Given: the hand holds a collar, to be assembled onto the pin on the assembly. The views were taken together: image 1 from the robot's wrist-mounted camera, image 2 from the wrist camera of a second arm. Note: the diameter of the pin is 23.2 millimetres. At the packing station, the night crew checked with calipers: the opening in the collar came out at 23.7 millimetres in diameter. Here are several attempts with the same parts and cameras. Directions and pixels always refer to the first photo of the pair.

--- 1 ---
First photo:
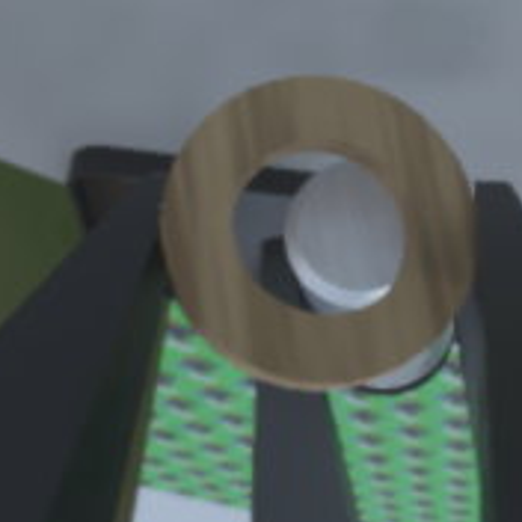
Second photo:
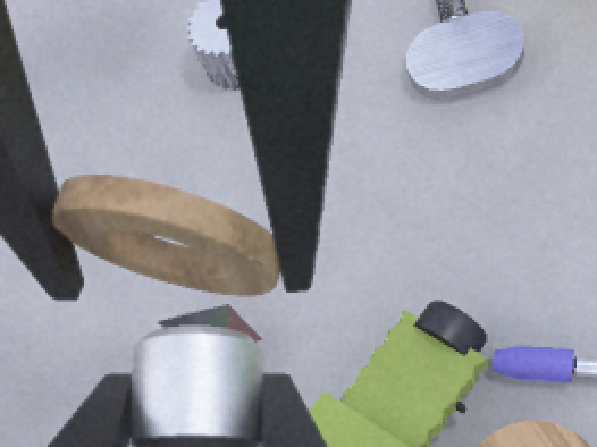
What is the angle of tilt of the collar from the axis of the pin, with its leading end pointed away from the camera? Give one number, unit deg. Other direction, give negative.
5
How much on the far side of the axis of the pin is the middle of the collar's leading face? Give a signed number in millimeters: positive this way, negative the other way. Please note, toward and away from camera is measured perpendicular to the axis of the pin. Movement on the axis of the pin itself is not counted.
-4
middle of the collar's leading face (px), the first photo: (317,236)

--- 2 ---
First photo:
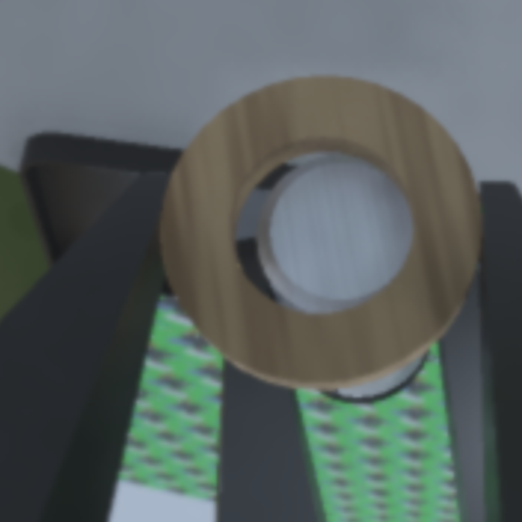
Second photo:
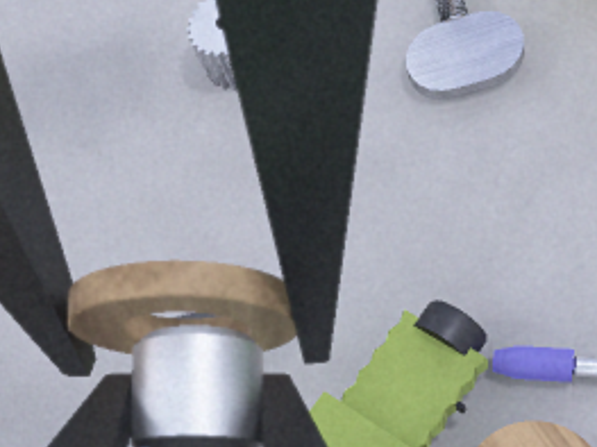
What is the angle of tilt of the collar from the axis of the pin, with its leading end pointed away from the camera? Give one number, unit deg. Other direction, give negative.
0
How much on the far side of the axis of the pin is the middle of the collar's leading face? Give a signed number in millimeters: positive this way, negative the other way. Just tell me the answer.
-1
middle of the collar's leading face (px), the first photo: (324,235)

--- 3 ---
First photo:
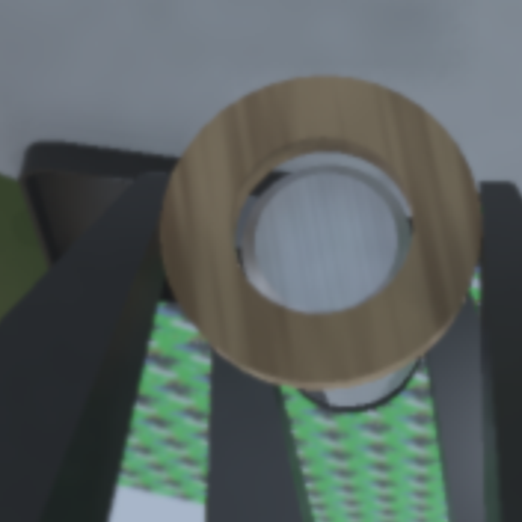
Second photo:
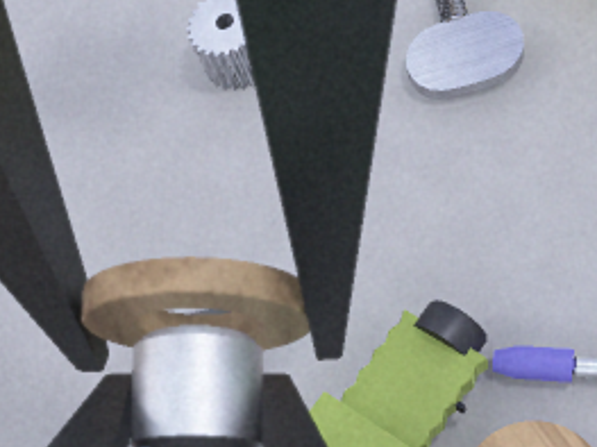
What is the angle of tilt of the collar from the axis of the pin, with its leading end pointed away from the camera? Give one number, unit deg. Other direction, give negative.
0
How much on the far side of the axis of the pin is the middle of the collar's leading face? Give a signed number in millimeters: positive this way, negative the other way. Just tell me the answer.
0
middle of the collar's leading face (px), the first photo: (324,235)

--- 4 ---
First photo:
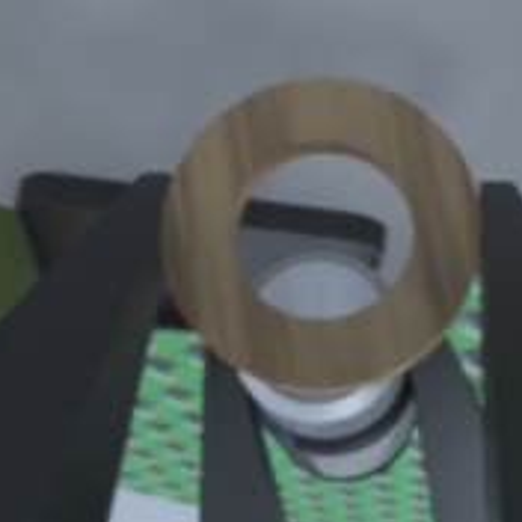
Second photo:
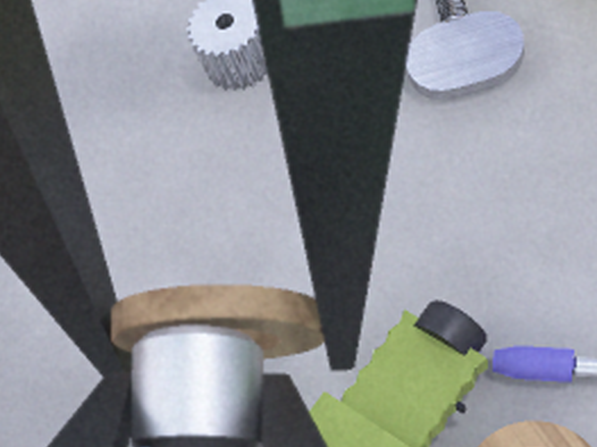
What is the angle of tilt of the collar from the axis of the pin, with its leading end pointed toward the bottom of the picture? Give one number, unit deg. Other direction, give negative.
-3
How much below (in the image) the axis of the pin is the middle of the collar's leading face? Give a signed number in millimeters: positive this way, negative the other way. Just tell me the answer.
-12
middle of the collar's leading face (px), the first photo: (325,238)

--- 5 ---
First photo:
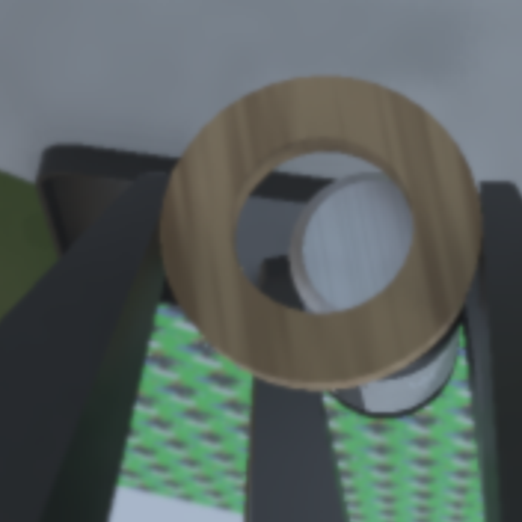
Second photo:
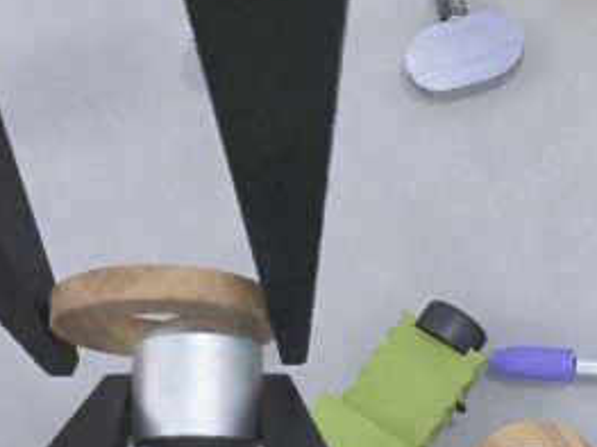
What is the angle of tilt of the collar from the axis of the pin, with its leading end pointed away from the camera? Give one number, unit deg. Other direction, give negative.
0
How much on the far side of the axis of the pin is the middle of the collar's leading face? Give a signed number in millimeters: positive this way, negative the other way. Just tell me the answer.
2
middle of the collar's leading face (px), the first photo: (324,235)

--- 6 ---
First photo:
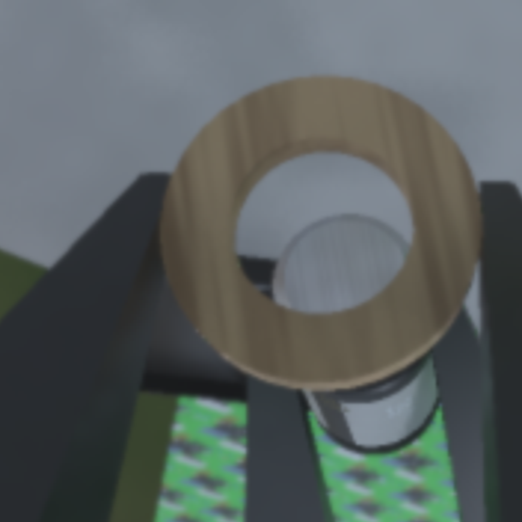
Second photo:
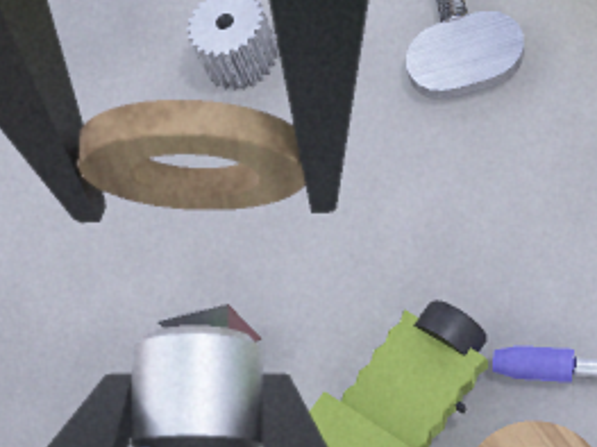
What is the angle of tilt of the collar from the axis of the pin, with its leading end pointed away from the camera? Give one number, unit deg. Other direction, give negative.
6
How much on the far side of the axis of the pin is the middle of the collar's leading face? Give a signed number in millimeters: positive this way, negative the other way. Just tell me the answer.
-5
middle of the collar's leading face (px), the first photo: (324,235)
